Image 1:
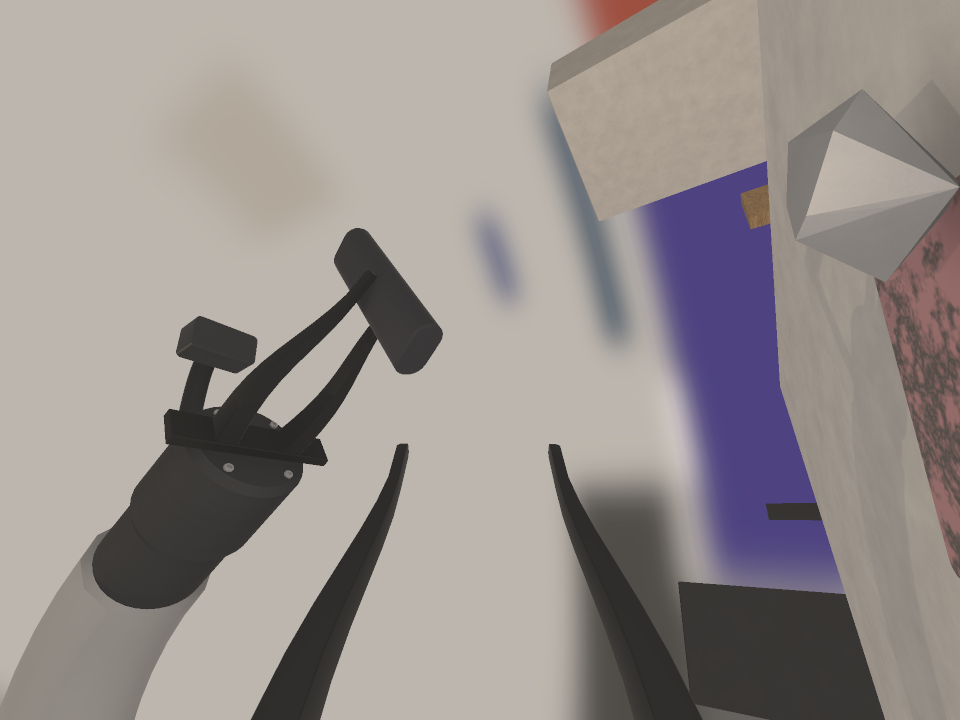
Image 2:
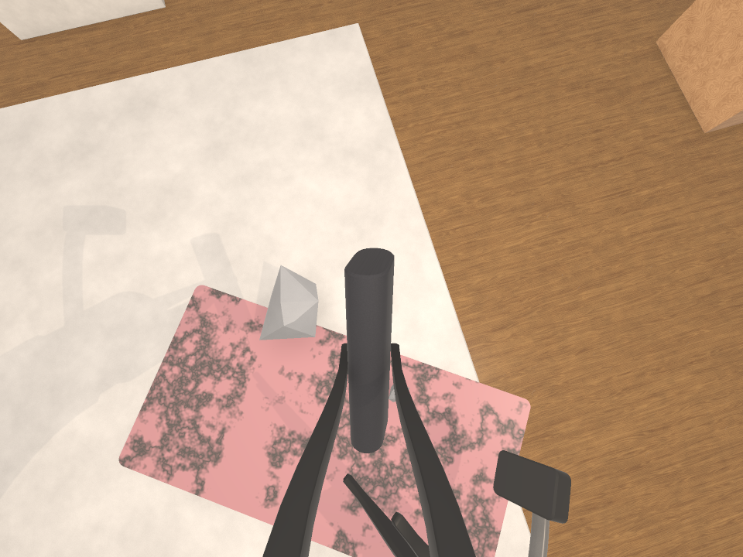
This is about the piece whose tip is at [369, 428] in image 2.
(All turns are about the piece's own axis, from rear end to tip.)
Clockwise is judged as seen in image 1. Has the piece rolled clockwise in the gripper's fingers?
No

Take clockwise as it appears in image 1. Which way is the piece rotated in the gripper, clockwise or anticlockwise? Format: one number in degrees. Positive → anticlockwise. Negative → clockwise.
13

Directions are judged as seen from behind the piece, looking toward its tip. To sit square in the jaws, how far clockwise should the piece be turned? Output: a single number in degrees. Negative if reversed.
-13

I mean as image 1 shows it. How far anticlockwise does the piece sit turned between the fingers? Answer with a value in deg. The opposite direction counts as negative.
13
